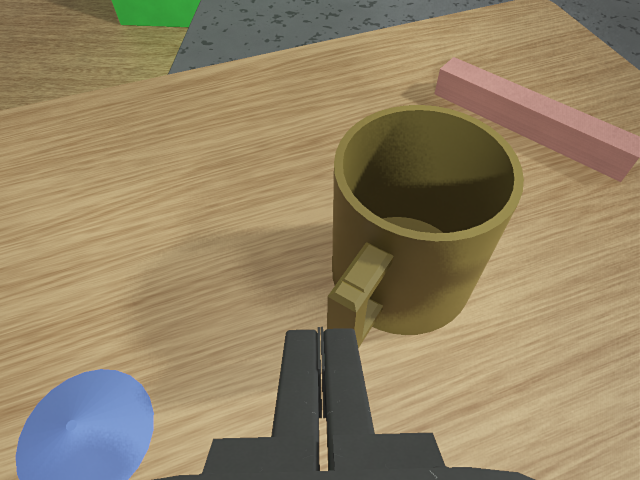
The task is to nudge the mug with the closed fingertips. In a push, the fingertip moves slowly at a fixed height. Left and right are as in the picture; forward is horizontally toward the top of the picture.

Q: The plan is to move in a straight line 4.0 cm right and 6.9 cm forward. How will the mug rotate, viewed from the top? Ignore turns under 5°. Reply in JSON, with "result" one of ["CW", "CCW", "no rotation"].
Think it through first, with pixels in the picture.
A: The push goes from (320, 348) to (419, 185).
In the picture, it goes mostly up.
The center of mass is at (404, 242). Projected to the push's height, it's at (417, 189).
The push's line passes through the center of mass.
Pushing up, through the center of mass, slides it with almost no turn.
Answer: {"result": "no rotation"}
